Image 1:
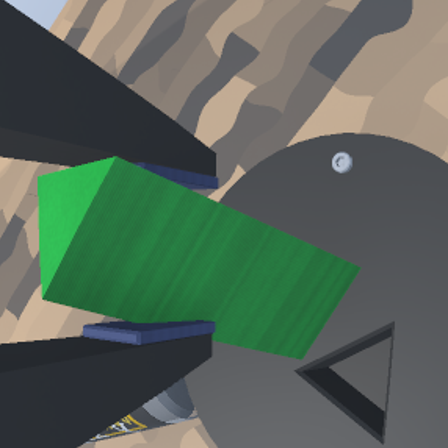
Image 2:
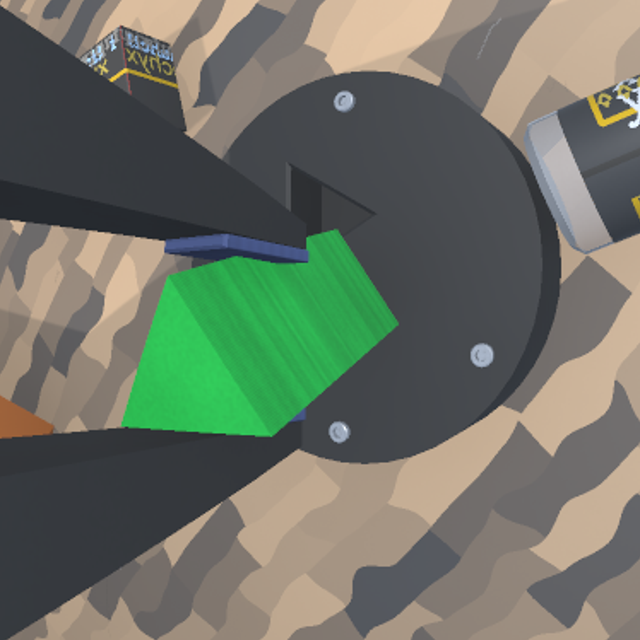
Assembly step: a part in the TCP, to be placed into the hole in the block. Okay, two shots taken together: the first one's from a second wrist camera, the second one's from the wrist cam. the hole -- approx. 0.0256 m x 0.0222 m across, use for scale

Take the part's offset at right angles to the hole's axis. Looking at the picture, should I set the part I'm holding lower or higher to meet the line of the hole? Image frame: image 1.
lower
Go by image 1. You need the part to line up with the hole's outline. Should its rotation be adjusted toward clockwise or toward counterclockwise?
It should be adjusted toward counterclockwise.
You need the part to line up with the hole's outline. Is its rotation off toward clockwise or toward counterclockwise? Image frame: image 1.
It's off toward clockwise.
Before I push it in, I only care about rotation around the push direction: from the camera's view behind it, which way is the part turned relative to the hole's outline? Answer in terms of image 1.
Clockwise
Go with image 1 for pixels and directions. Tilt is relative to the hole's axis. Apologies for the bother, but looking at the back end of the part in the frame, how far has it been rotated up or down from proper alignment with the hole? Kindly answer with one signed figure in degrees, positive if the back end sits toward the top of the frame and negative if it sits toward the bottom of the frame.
+11°
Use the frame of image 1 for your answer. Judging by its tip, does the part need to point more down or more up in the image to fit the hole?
up
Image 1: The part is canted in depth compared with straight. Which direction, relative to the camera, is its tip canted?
Toward the camera
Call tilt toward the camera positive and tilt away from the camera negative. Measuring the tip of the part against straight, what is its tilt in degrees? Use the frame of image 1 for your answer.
+8°
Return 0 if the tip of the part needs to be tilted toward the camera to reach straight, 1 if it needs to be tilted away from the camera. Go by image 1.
1
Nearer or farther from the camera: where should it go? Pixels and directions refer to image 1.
nearer
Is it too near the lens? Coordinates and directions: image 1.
No
